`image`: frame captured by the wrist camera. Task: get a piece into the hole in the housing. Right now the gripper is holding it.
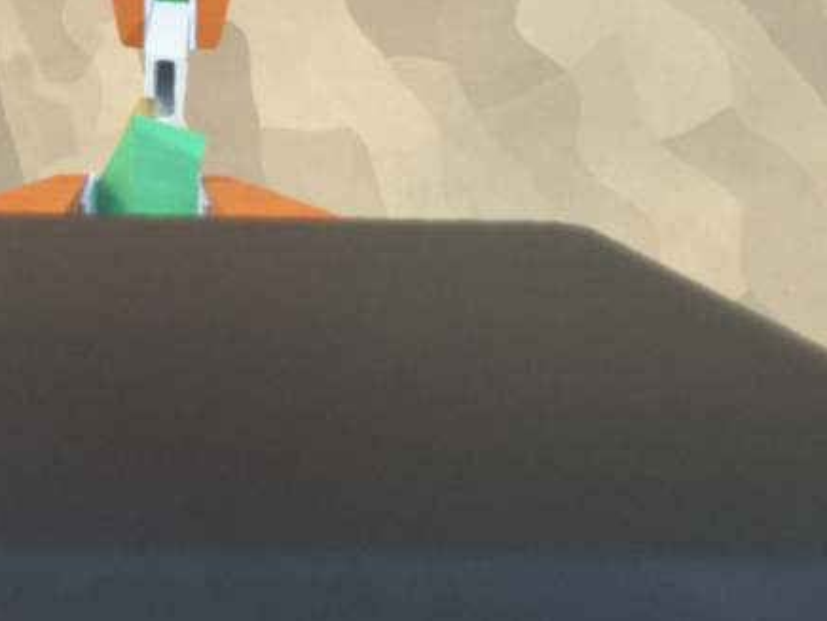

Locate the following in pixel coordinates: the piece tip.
(137, 121)
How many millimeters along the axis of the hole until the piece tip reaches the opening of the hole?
7 mm
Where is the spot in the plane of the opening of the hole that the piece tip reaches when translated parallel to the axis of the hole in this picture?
(140, 102)
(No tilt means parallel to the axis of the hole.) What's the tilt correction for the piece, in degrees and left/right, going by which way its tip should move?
5.0° right
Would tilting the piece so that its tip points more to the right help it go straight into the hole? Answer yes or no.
yes
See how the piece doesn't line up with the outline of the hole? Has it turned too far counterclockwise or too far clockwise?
clockwise
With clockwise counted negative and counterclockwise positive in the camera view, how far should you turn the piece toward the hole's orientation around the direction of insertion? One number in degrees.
+21.8°
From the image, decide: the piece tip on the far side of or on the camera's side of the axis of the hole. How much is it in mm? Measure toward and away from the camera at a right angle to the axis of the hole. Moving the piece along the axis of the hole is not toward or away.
4 mm to the far side
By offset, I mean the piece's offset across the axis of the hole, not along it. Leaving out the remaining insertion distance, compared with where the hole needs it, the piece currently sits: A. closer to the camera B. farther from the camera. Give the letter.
B
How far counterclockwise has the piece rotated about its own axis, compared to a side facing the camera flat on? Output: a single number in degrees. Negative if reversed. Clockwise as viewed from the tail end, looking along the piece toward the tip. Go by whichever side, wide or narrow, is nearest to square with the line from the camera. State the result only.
-20.9
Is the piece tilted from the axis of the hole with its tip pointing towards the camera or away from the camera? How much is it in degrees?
2.4° towards
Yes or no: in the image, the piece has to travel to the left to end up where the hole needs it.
No
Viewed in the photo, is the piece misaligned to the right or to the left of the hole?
Left
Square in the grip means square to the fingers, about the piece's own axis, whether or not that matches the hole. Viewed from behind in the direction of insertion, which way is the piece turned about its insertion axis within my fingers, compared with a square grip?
Clockwise
